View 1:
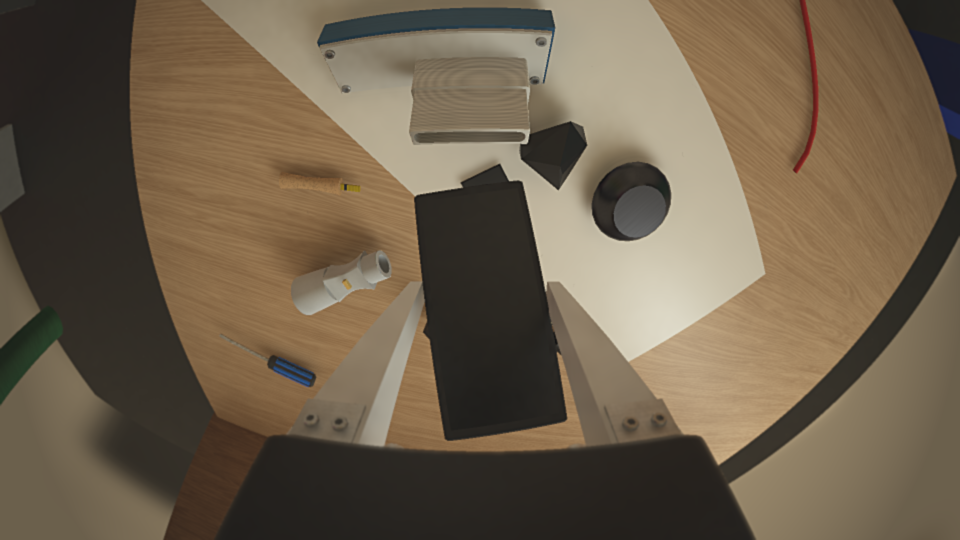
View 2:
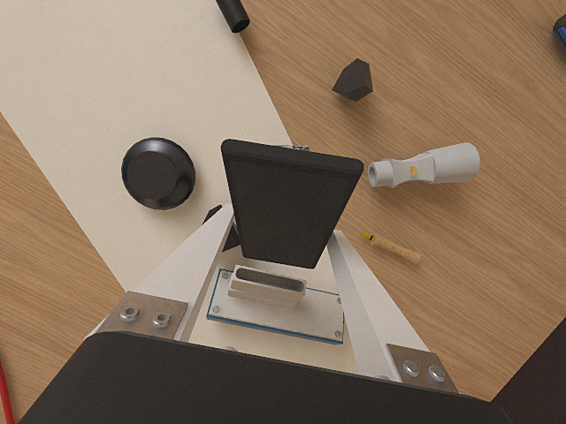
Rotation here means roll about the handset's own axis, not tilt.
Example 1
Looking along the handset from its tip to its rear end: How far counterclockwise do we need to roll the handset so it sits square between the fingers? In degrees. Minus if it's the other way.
0

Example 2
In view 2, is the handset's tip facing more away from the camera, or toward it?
away
